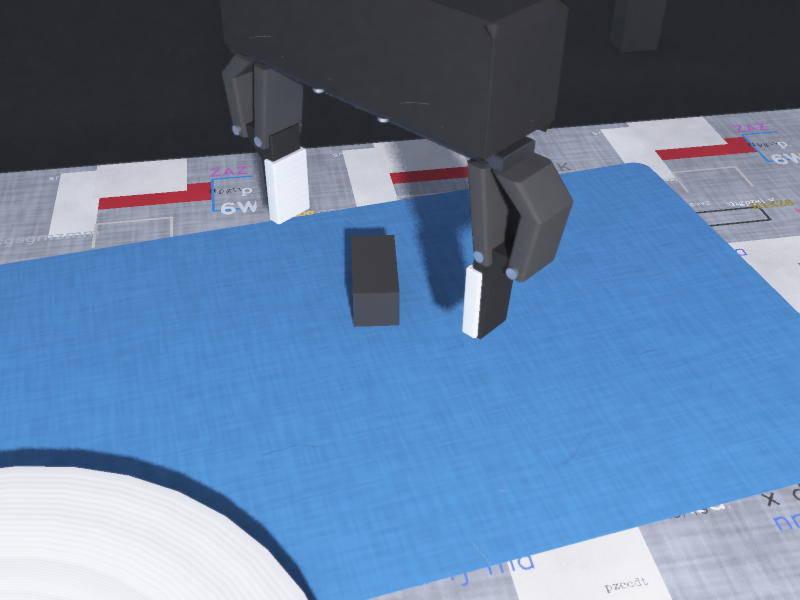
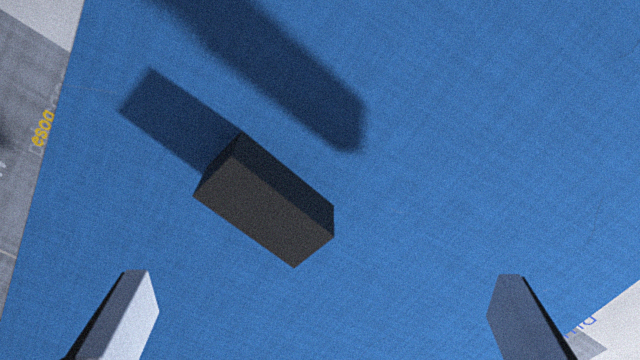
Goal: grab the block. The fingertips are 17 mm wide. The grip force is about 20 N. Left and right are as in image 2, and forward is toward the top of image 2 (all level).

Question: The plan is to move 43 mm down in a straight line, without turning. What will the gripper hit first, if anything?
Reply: The table
